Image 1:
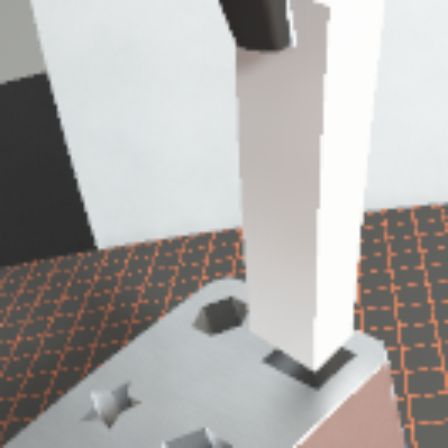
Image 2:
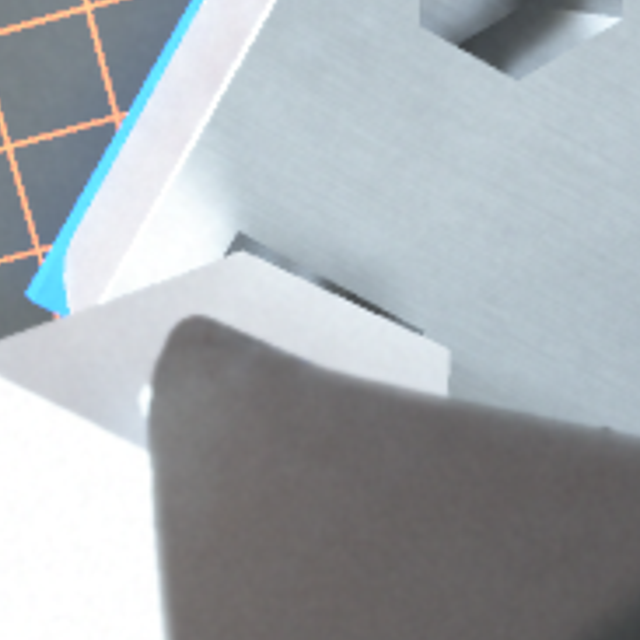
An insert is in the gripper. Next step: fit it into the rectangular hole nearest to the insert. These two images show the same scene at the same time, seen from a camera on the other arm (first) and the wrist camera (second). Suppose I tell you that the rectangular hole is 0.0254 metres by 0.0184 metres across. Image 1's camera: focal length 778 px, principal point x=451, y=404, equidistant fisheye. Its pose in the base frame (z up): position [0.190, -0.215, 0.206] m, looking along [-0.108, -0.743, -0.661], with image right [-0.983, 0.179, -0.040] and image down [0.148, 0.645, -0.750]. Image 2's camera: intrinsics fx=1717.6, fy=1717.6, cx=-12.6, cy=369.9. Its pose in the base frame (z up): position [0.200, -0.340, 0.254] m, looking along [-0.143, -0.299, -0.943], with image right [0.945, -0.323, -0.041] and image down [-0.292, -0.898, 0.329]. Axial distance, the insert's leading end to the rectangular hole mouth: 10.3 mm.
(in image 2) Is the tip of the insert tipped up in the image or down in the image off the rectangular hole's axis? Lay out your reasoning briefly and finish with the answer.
Tip at x=308, y=372
50 mm back along its center line: x=258, y=438
If it were straight, that would be at x=415, y=525
The difference has a component of 78.2 px up in the image
At about 11.33 px/mm, that's 78.2 / 11.33 = 6.9 mm
Its rear end leans asin(6.9 / 50) = 8° that way, so its tip points down in the image
So: down
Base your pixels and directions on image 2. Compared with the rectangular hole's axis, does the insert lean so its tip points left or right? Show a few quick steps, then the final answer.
Tip at x=308, y=372
50 mm back along its center line: x=258, y=438
If it were straight, that would be at x=415, y=525
The difference has a component of 155.8 px left
At about 11.91 px/mm, that's 155.8 / 11.91 = 13.1 mm
Its rear end leans asin(13.1 / 50) = 15° that way, so its tip points right
So: right
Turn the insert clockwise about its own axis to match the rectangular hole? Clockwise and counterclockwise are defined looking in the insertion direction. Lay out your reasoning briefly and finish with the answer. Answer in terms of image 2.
Across its tip, its midline runs from x=207, y=322 to x=411, y=422
Matched to the rectangular hole, that would run from x=211, y=315 to x=407, y=430
So it's rolled about 4° counterclockwise
So: yes
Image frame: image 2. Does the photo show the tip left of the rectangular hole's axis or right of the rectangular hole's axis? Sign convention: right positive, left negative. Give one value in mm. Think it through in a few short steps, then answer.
Tip at x=308, y=372, rectangular hole at x=291, y=349
Gap along the axis ≈ 10.3 mm
Pushed straight in, it lands at x=292, y=349
Its miss has a component of 0.7 px right
Scale that way ≈ 8.49 px/mm
Offset = 0.7 / 8.49 = 0.1 mm
So: +0.1
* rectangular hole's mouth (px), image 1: x=308, y=357
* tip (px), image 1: x=300, y=332
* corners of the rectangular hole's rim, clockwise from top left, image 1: x=260, y=361, x=300, y=328, x=357, y=354, x=317, y=390
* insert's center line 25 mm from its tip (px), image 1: x=300, y=275
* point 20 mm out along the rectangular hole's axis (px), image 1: x=293, y=307
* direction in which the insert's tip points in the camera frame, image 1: [-0.15, 0.56, 0.81]
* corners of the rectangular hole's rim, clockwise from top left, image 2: x=238, y=231, x=424, y=331, x=343, y=463, x=159, y=366
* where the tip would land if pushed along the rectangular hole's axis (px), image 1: x=308, y=357
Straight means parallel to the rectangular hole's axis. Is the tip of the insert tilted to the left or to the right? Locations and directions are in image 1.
The tip is tilted to the left.
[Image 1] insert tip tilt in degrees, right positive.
-10
